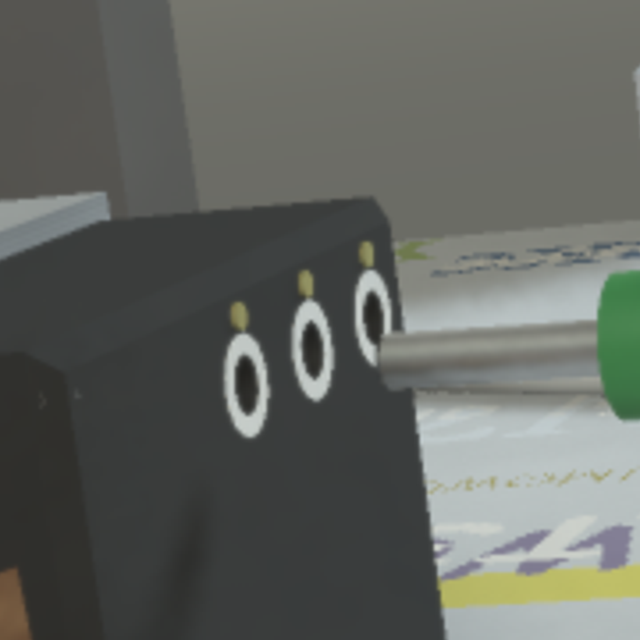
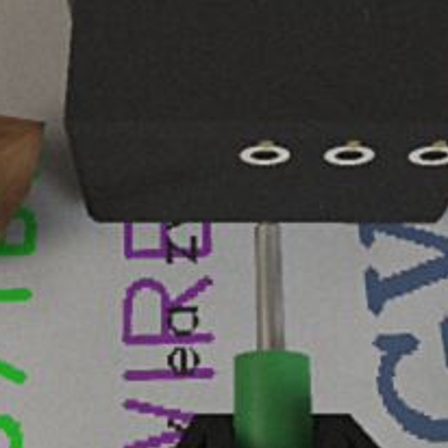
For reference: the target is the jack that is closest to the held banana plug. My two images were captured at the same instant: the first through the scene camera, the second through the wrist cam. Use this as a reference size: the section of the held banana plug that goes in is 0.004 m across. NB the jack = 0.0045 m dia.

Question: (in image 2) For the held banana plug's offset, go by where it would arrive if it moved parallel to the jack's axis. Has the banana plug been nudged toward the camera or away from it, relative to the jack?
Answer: Toward it
